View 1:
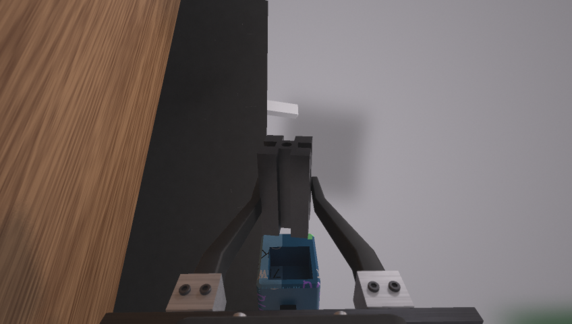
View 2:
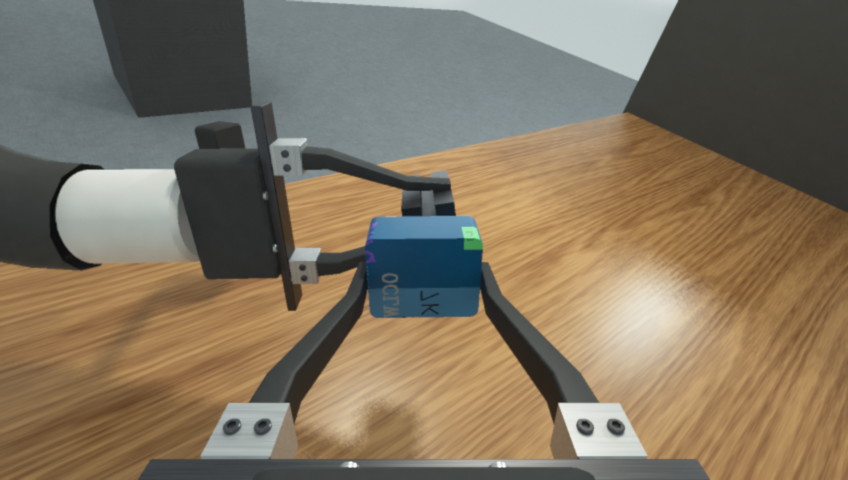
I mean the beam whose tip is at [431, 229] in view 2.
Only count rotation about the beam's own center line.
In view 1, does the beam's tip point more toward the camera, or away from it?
away
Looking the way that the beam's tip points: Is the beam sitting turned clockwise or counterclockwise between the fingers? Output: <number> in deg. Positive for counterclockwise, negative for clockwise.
-8
